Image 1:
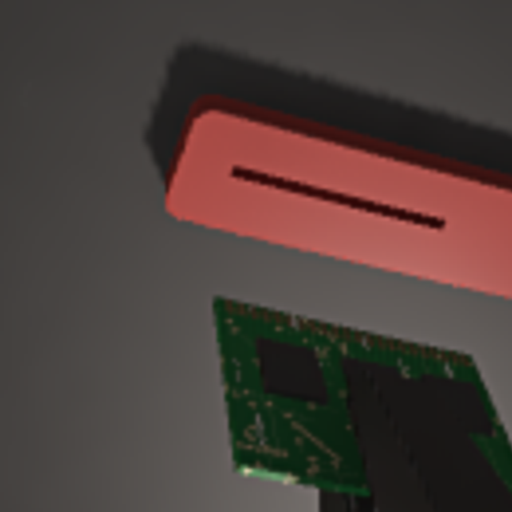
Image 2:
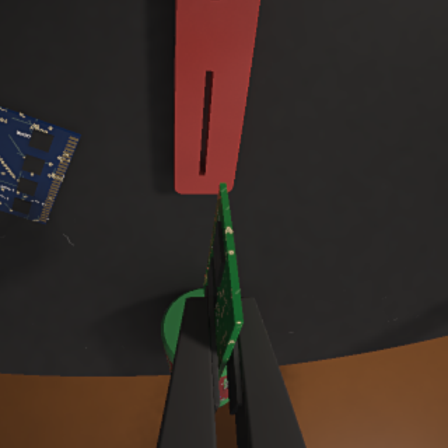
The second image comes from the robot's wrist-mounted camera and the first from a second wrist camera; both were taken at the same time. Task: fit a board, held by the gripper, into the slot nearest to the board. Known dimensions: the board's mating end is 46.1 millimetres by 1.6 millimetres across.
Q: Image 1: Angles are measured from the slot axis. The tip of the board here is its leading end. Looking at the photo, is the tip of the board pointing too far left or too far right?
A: It's pointing too far left.
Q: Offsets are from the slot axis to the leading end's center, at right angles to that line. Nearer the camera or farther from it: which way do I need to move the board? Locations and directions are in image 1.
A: Farther from it.
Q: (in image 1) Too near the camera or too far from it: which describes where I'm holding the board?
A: Too near the camera.
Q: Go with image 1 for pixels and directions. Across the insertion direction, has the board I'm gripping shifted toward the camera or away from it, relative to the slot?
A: It has shifted toward the camera.
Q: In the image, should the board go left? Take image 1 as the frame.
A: No
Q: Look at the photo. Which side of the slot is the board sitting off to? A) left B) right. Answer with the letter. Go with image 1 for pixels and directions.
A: A
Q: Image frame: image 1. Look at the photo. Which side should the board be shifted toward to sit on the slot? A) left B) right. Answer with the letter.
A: B
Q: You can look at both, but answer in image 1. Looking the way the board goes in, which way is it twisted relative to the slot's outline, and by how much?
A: Clockwise, 2°
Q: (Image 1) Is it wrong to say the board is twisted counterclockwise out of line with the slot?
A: Yes
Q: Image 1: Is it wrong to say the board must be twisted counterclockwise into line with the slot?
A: No
